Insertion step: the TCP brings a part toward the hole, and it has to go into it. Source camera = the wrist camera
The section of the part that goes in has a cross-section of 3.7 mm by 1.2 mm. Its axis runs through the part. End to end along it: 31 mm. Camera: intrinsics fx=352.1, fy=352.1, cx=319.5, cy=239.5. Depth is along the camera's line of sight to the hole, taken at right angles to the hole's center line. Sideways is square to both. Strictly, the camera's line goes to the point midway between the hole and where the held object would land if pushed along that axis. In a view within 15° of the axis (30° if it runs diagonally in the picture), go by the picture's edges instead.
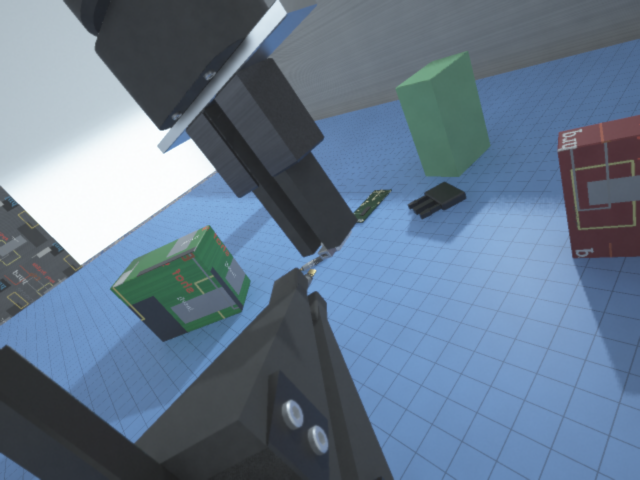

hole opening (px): x=324, y=255
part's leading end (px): x=313, y=270
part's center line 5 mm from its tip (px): x=308, y=276
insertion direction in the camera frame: [0.46, -0.61, 0.65]
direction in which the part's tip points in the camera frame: [0.45, -0.62, 0.64]
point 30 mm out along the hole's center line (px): x=295, y=296
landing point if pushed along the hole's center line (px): x=323, y=256
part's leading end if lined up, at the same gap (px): x=314, y=269

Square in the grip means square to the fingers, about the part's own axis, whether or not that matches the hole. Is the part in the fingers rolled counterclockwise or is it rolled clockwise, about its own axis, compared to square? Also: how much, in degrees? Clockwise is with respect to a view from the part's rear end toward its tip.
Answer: Can't tell exactly from this view: probably between 76 deg clockwise and 22 deg clockwise. I'd look again from closer, or from another side.

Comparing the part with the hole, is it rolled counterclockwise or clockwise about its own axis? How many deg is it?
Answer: Can't tell exactly from this view: somewhere between 40 deg clockwise and 14 deg counterclockwise. I'd look again from closer, or from another side.

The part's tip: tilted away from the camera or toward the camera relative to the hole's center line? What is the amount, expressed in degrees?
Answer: Can't tell exactly from this view: somewhere between 15 deg toward and 16 deg away. I'd look again from closer, or from another side.

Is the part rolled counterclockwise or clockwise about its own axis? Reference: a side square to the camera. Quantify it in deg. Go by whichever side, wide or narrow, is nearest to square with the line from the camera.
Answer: Hard to tell from this view: somewhere between 3 deg counterclockwise and 56 deg counterclockwise. A closer look or another angle would help.
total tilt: 1 deg
